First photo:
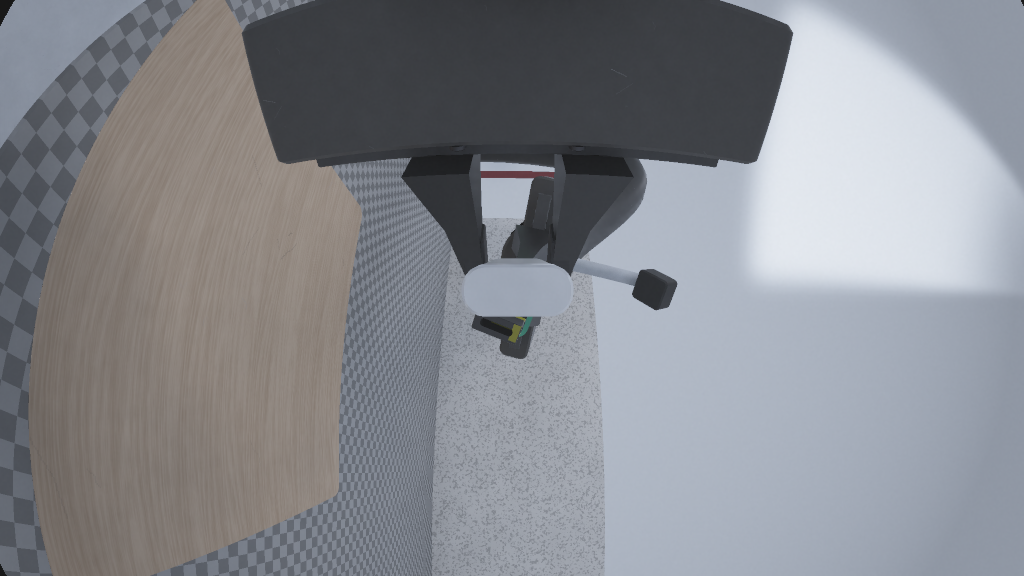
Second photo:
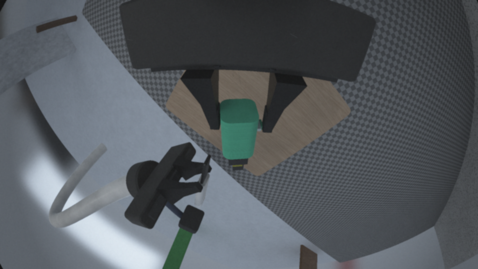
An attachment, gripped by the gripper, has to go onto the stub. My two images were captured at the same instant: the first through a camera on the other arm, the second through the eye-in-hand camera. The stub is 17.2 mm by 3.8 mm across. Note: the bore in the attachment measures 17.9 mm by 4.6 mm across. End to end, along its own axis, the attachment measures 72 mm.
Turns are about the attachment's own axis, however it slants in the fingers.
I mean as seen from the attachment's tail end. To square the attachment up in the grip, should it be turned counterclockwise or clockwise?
clockwise

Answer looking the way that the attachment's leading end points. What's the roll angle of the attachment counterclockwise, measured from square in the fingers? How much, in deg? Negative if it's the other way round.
8

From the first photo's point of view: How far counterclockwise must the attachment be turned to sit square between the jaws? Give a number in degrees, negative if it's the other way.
8

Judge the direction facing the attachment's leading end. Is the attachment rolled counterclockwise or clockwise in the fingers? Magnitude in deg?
8 degrees clockwise
